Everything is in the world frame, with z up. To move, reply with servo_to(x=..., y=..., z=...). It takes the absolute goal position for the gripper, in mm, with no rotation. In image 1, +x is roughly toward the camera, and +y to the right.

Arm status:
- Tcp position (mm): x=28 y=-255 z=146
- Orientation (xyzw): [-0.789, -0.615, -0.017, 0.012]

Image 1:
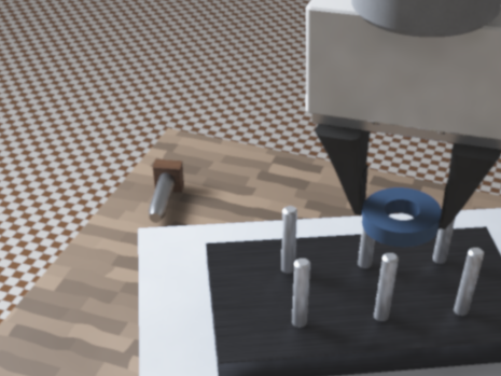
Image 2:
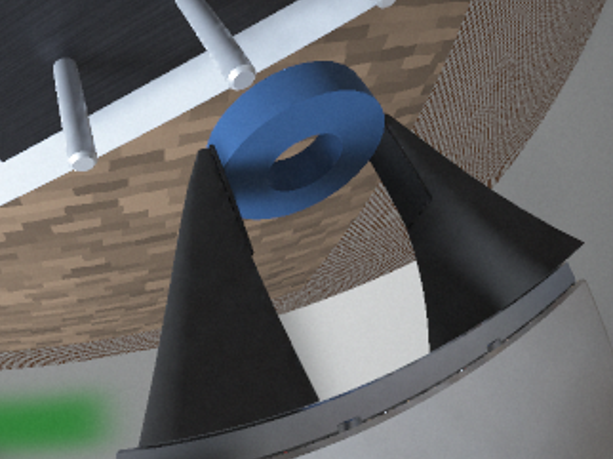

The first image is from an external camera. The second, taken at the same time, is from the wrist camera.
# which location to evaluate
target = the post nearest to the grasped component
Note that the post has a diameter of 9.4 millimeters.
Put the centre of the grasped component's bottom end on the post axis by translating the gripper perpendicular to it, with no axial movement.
servo_to(x=29, y=-258, z=146)
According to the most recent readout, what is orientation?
[-0.789, -0.615, -0.017, 0.012]
